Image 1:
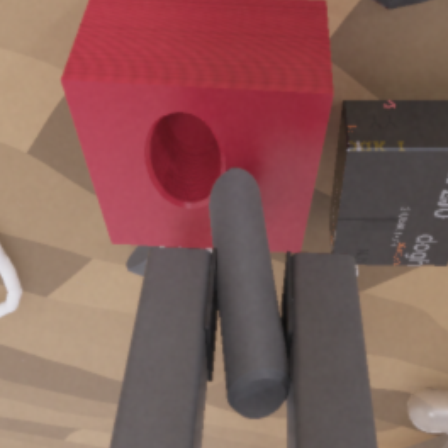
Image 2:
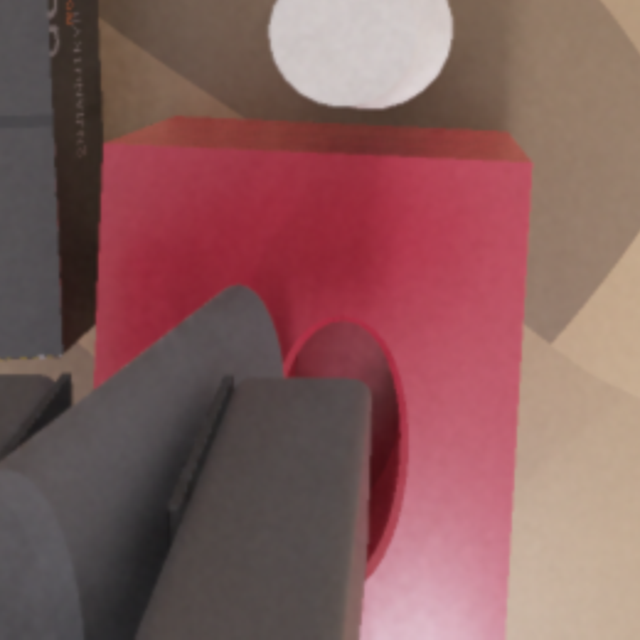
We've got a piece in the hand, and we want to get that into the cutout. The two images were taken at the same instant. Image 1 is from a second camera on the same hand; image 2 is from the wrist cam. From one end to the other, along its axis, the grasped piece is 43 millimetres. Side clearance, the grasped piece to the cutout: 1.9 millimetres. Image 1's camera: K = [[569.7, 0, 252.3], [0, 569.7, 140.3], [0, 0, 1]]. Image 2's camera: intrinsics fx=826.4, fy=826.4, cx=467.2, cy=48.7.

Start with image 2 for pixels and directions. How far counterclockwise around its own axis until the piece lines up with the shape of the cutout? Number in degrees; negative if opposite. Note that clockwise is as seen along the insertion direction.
-1
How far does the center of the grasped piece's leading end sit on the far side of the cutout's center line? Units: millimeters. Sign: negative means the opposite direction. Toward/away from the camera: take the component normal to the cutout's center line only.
-4.8
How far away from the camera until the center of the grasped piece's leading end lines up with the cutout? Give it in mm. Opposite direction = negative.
4.8
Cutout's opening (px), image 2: x=335, y=457
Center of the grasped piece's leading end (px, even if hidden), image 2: x=239, y=405
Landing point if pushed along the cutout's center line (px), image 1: x=235, y=188
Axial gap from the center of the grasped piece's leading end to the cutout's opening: 3.7 mm
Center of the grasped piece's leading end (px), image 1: x=234, y=202
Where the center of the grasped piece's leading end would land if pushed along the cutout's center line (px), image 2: x=246, y=390
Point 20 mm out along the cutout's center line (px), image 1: x=174, y=246
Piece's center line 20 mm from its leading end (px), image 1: x=245, y=284
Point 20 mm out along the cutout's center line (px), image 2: x=314, y=566
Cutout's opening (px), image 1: x=185, y=165
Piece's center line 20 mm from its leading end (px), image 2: x=156, y=502
